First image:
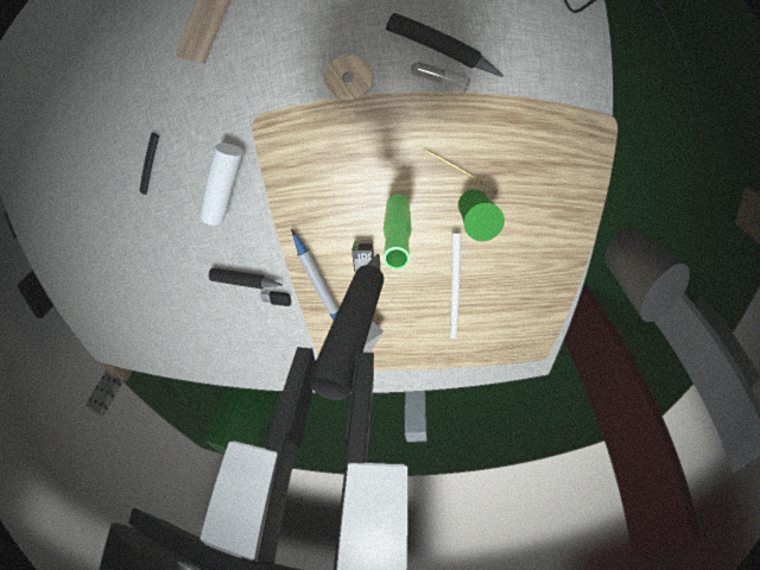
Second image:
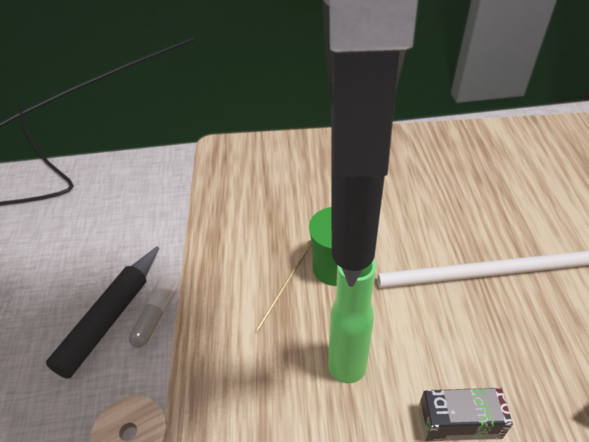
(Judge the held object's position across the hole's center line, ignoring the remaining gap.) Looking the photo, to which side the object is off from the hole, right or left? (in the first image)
Left
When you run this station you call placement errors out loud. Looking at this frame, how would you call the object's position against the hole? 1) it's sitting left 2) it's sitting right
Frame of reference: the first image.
1
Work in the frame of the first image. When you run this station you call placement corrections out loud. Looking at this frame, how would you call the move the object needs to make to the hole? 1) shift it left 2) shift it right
2
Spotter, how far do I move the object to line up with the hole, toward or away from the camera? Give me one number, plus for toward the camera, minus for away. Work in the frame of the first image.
-2.2 mm
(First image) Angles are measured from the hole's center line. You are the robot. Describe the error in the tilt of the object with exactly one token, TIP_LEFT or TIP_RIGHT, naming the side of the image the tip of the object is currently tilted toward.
TIP_RIGHT
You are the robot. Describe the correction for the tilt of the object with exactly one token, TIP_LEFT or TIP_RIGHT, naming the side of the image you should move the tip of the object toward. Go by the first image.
TIP_LEFT
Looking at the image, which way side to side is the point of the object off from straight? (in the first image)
Right
